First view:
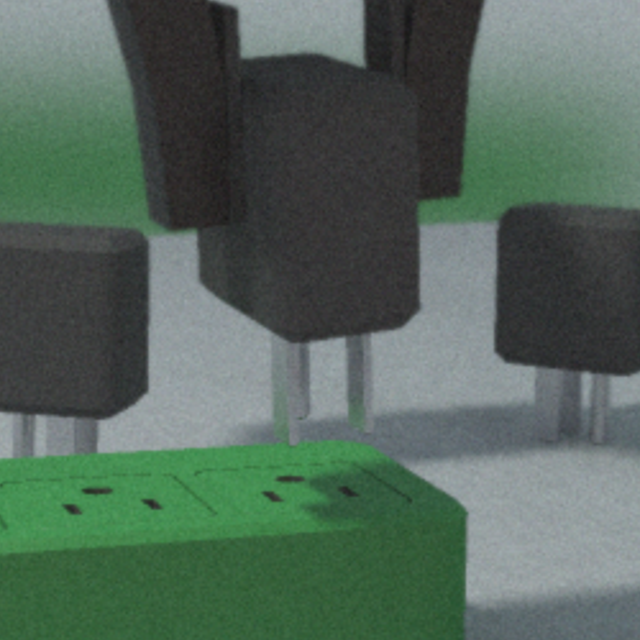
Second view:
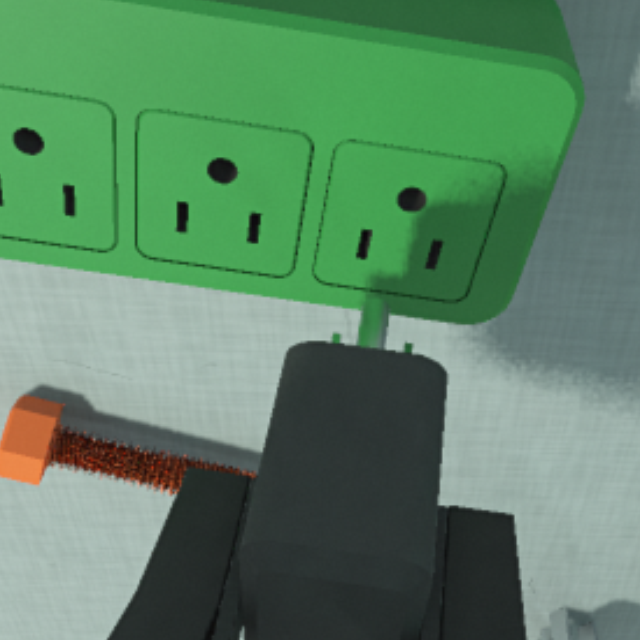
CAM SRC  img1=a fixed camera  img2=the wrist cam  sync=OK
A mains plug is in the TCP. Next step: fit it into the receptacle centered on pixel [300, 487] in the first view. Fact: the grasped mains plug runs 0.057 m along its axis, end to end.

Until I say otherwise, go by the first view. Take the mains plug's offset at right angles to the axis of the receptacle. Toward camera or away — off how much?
14 mm toward the camera.

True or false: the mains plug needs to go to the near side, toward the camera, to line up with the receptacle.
False

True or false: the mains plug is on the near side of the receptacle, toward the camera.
True

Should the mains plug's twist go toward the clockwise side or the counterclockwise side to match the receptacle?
clockwise

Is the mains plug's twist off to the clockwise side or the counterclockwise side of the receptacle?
counterclockwise

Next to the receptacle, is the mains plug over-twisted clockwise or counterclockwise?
counterclockwise

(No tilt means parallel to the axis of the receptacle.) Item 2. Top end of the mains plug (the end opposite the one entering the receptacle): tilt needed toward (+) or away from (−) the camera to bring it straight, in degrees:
-6°

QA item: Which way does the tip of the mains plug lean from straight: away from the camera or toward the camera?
The tip leans 6° away from the camera.

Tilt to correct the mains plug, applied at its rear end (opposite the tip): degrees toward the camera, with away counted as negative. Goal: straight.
-6°

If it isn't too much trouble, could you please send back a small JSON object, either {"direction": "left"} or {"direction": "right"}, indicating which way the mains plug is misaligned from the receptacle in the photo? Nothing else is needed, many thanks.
{"direction": "right"}

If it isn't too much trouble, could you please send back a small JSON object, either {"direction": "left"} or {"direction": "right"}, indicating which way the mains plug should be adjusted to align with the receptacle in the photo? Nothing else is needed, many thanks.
{"direction": "left"}

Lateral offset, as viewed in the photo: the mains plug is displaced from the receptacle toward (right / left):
Right

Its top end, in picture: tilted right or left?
left

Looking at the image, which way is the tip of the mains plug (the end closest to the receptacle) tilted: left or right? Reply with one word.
right
